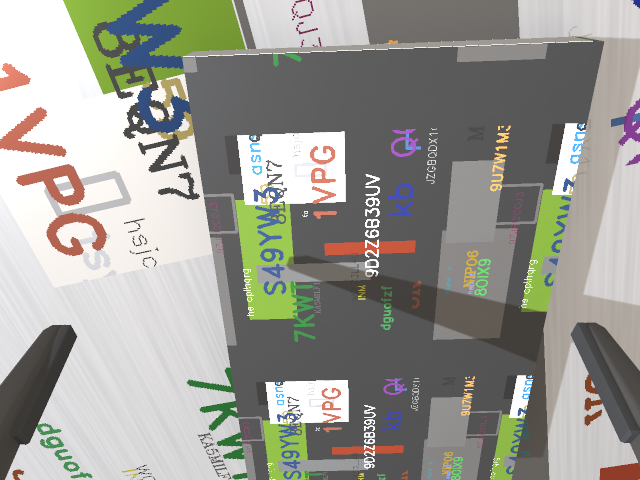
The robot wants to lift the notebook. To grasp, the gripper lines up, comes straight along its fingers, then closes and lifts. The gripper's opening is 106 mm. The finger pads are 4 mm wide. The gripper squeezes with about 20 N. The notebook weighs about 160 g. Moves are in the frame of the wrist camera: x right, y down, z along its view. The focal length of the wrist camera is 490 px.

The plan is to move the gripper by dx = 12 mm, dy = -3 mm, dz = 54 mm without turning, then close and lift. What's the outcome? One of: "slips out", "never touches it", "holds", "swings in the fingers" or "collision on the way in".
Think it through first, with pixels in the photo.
Open fingertips: (194, 291) and (523, 289)
Their height above the table: 2 mm
Way in: a finger hits the notebook at (537, 319).
Answer: collision on the way in
